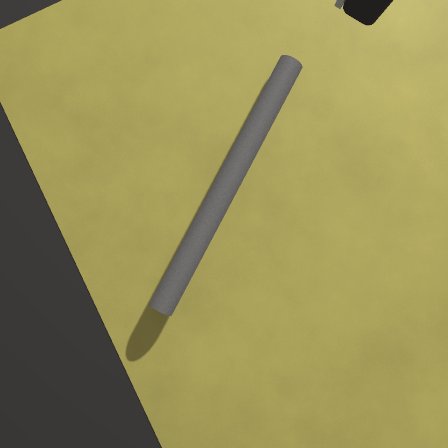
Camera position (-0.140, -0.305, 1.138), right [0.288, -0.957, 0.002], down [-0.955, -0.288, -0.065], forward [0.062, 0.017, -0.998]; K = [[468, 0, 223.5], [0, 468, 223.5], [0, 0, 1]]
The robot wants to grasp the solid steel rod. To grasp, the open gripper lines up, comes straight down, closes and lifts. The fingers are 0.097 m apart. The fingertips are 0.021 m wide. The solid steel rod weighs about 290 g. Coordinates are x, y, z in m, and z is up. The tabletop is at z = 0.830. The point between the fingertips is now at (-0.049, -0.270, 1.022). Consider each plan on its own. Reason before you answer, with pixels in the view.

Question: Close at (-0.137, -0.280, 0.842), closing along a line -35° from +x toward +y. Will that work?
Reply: Open fingertips: (124, 286) and (245, 191)
Their height above the table: 0.012 m
Way in: a finger hits the solid steel rod at (236, 178).
Answer: No.

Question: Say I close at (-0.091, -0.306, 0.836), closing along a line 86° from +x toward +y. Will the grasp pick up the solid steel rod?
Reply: Open fingertips: (175, 155) and (314, 208)
Their height above the table: 0.006 m
Way in: clear.
The fingers overlap it by 0.010 m from their tips.
Width at the pads: 0.017 m
Once gripped, the pads press on it head-on.
Weight: about 290 g
Center of mass: (226, 184), 0.006 m horizontally from the middle of where it's gripped
The pads can hold that.
Answer: Yes

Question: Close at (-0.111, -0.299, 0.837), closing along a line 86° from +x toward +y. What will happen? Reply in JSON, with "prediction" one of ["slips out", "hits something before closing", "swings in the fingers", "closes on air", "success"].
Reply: Open fingertips: (156, 181) and (296, 235)
Their height above the table: 0.007 m
Way in: clear.
The fingers overlap it by 0.010 m from their tips.
Width at the pads: 0.017 m
Once gripped, the pads press on it head-on.
Weight: about 290 g
Center of mass: (226, 184), 0.015 m horizontally from the middle of where it's gripped
The pads can hold that.
Answer: {"prediction": "success"}
